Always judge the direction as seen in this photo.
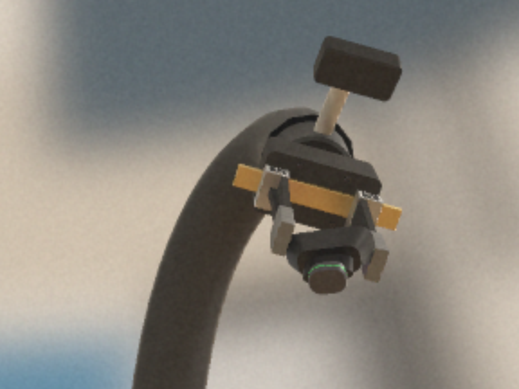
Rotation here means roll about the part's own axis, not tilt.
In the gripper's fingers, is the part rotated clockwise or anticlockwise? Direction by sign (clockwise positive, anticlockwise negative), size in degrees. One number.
-26
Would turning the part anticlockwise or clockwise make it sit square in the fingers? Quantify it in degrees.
Clockwise, 26 degrees
